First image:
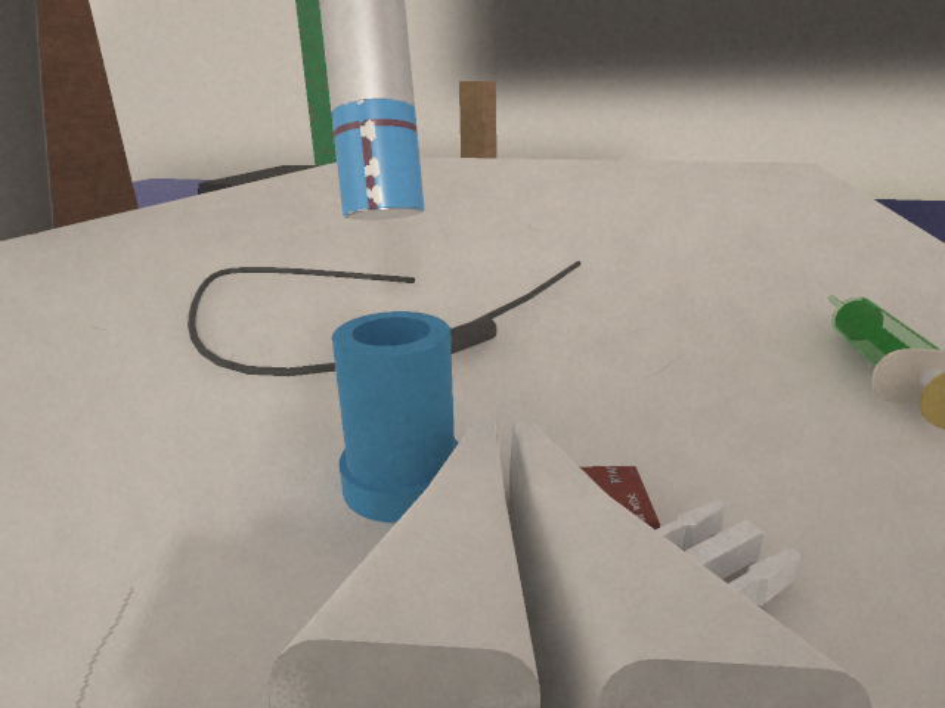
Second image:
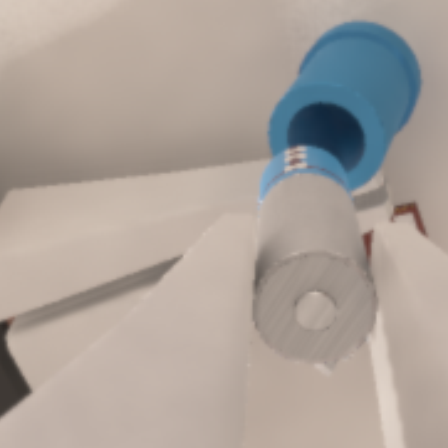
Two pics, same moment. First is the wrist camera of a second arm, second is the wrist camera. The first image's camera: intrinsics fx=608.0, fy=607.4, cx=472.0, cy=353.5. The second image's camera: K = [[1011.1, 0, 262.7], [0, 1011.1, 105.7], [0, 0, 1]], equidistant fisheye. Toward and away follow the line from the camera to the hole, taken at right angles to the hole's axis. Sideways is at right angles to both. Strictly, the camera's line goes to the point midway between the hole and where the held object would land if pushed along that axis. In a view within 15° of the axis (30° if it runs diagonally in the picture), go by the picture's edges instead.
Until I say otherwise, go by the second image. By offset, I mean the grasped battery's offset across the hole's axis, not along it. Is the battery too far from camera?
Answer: No
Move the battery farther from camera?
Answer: Yes
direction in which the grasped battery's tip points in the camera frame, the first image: [0.09, 0.99, 0.10]
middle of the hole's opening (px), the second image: (325, 140)
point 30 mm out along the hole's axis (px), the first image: (381, 203)
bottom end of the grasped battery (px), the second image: (304, 188)
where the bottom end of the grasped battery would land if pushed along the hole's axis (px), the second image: (333, 138)
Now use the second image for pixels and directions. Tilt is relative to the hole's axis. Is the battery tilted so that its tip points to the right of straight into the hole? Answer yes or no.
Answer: no
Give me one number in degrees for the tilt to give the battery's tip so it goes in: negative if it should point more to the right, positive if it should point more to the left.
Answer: -9°
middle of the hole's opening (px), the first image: (391, 330)
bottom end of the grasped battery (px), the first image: (384, 214)
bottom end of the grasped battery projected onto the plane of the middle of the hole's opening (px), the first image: (393, 328)
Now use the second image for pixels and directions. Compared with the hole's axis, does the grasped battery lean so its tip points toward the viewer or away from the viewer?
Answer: away
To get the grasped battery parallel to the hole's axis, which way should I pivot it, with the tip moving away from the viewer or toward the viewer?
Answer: toward
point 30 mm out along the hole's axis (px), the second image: (292, 195)
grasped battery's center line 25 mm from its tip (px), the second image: (307, 225)
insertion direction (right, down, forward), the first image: [0.02, 0.91, 0.40]
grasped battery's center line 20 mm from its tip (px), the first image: (374, 122)
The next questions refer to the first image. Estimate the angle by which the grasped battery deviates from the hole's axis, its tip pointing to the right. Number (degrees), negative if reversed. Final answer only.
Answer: +1
